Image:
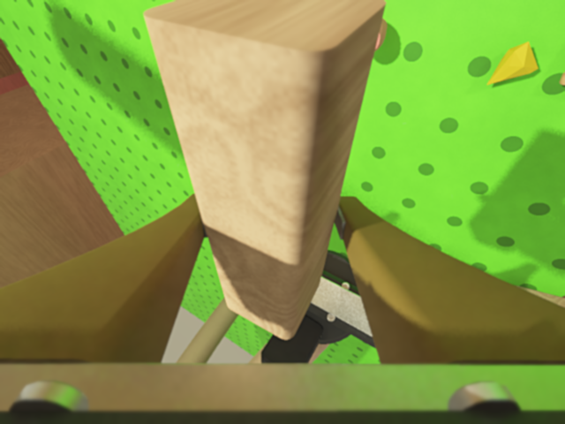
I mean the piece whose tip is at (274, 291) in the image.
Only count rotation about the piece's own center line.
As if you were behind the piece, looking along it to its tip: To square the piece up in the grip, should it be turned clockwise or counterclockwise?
Counterclockwise
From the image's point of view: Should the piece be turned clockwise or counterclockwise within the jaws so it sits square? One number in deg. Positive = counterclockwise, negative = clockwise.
29
